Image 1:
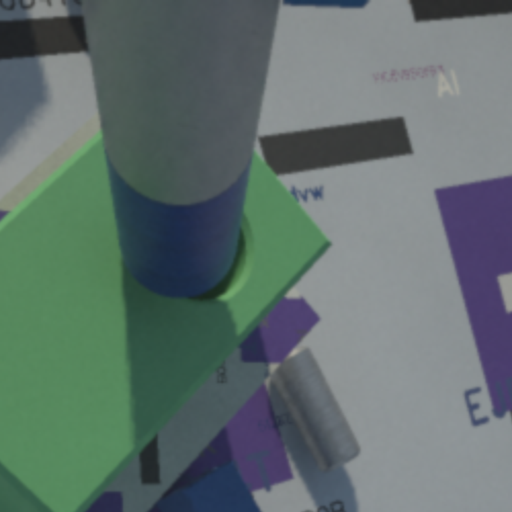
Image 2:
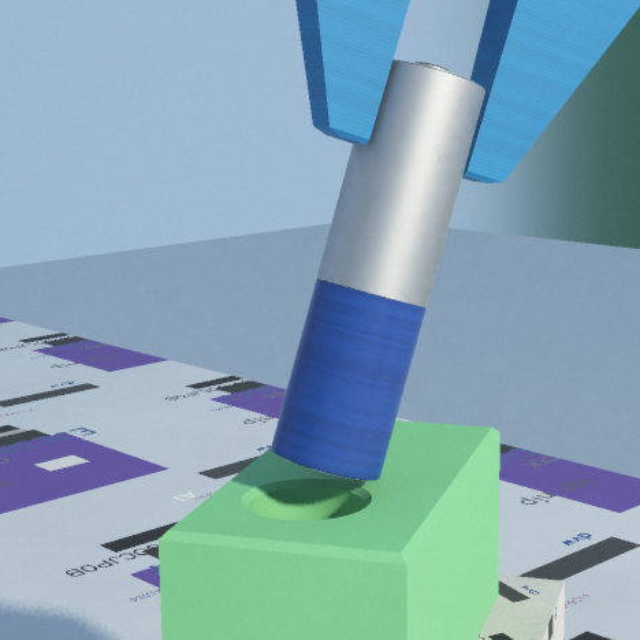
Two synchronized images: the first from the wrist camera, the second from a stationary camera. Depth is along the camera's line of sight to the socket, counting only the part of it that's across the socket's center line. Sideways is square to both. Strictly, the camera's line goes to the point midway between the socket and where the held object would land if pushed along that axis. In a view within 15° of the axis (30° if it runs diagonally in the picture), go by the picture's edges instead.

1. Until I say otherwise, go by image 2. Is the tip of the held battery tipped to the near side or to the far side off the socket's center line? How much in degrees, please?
Near side, 9°
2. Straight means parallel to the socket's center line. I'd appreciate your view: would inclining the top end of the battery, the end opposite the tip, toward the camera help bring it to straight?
Yes
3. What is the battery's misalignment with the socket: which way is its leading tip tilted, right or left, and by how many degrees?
Left, 16 degrees
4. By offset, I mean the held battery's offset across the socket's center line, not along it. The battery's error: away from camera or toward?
Away from the camera.
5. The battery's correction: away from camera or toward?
Toward the camera.
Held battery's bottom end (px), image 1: [178, 239]
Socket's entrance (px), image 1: [195, 239]
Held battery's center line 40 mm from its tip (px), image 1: [179, 60]
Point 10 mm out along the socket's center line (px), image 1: [218, 209]
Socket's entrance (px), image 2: [306, 498]
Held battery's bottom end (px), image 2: [324, 465]
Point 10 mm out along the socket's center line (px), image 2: [305, 438]
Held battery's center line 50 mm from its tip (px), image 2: [406, 165]
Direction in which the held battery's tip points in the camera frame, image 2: [-0.26, 0.96, 0.03]
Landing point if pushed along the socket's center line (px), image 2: [325, 490]
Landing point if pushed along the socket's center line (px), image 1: [169, 251]
